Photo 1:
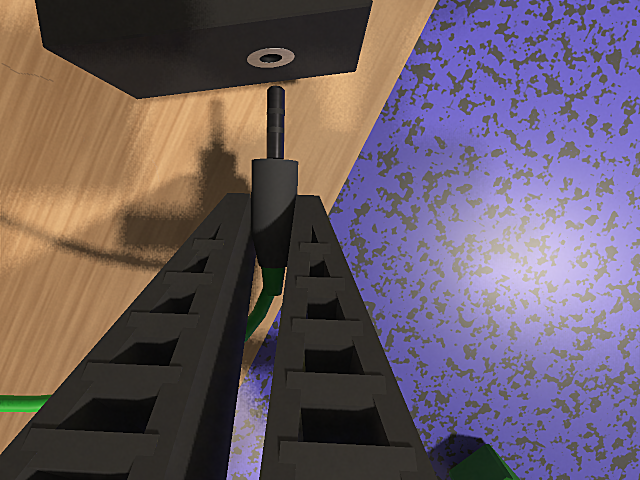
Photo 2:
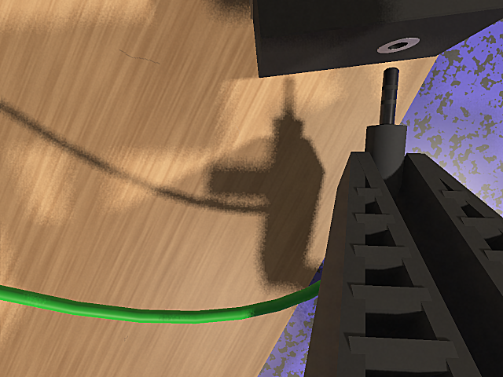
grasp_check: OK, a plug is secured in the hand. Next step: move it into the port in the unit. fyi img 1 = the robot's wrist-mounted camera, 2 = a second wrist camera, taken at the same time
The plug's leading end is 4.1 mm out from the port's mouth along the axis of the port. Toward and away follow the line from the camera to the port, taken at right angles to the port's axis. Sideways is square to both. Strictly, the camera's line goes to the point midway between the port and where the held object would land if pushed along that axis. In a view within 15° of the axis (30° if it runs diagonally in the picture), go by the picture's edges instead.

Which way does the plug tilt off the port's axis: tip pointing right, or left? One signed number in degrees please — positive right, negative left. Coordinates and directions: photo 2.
7
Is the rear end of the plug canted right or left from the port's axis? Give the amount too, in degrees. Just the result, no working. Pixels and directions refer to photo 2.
Left, 7°
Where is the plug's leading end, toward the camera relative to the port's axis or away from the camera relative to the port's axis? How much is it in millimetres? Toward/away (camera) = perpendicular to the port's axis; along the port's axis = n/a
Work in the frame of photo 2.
Away, 3.3 mm
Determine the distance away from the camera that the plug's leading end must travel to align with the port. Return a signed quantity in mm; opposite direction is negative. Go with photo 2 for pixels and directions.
-3.3
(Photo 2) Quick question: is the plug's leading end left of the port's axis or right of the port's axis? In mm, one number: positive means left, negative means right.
1.6
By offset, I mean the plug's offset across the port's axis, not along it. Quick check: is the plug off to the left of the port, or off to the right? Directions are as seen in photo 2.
It's off to the left.
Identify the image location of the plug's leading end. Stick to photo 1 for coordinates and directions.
x=276, y=87
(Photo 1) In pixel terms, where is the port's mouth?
x=270, y=58
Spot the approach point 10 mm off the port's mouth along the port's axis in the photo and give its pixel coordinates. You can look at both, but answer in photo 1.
x=277, y=114
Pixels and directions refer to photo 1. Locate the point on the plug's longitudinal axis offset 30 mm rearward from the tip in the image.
x=273, y=240
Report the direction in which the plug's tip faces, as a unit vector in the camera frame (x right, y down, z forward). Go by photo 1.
[0.03, -0.99, -0.12]
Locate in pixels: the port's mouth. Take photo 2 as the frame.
x=397, y=45
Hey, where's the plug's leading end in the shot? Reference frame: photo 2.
x=391, y=68
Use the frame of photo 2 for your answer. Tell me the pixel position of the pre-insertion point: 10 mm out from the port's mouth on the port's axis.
x=399, y=89
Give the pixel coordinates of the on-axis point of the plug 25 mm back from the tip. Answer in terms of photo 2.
x=382, y=170
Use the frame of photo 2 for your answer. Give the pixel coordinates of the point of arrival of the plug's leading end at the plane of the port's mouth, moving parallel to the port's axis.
x=390, y=51
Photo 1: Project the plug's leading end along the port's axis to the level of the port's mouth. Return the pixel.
x=273, y=65
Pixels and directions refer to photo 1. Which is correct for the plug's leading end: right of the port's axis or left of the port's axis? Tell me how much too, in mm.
Right, 0.4 mm
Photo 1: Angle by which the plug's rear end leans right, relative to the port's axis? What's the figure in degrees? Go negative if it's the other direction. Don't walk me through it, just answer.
-8
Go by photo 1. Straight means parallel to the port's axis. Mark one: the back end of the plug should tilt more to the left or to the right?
right
